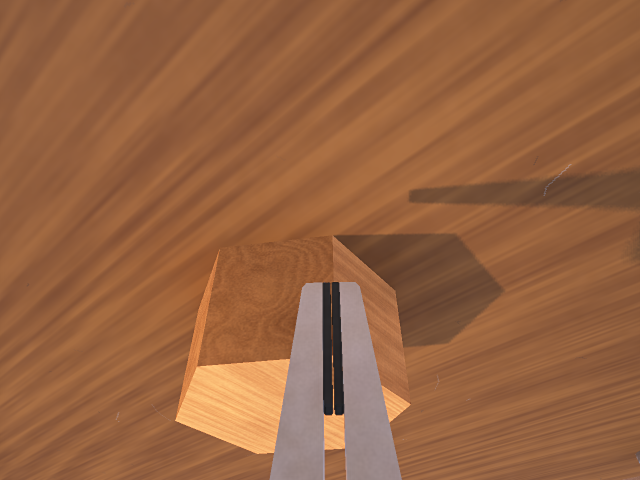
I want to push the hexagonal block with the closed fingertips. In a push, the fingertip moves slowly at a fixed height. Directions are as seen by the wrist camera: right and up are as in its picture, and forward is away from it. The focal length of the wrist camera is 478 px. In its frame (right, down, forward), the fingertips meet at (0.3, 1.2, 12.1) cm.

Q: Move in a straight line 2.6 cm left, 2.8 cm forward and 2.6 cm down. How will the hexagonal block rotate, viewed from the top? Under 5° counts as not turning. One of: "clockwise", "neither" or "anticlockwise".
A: anticlockwise

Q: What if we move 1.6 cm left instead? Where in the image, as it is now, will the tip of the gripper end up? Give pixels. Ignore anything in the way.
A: (266, 287)

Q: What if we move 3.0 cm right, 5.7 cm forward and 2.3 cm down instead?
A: (408, 333)

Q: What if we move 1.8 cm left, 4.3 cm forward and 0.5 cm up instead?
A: (275, 260)
